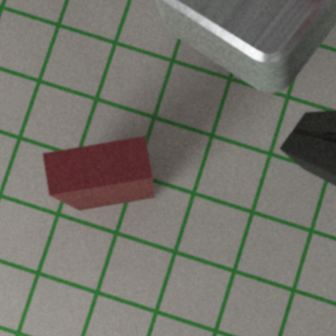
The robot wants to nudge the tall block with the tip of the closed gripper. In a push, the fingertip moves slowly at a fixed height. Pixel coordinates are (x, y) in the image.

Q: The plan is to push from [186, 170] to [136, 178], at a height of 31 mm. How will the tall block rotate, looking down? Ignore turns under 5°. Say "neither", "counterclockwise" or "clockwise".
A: neither
